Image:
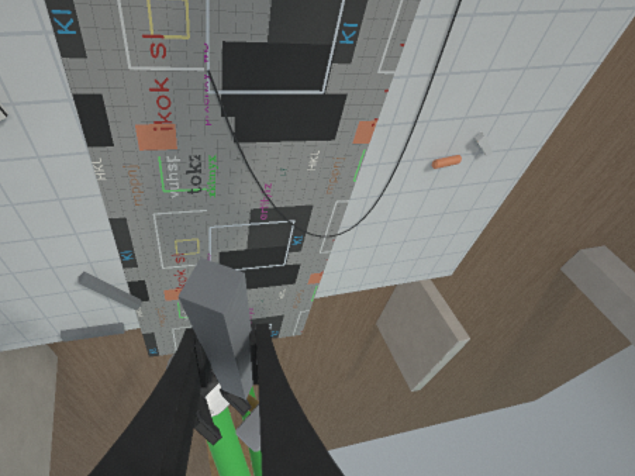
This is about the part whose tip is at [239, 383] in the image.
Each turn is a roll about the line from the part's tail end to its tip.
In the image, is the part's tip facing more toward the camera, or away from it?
away

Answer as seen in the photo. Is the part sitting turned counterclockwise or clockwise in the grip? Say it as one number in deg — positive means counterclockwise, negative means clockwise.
-26
